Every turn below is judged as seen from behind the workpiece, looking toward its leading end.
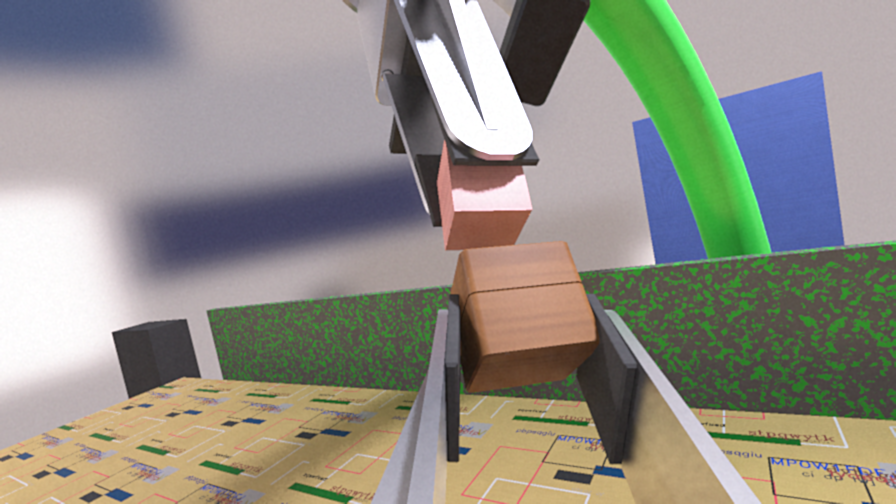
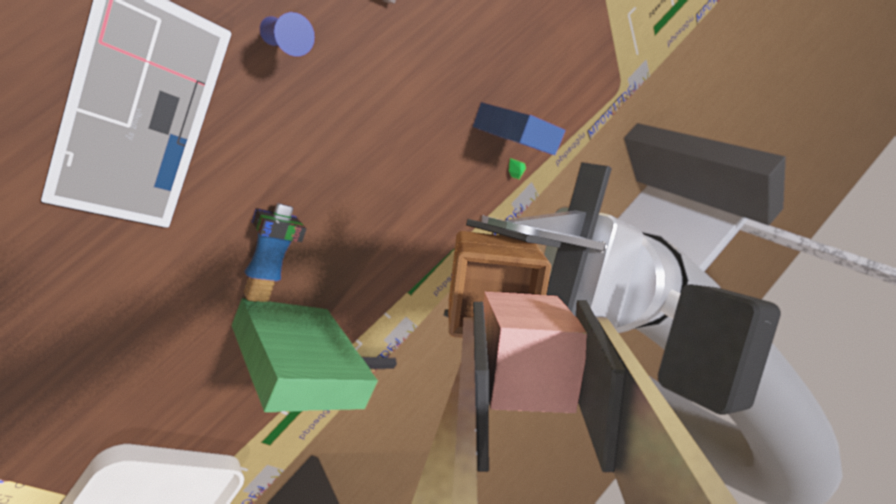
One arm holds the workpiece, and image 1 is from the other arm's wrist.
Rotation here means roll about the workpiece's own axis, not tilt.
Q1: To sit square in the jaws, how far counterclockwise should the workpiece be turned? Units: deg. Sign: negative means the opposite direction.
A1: 7

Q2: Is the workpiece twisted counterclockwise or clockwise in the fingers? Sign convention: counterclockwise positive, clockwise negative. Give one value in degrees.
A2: -7
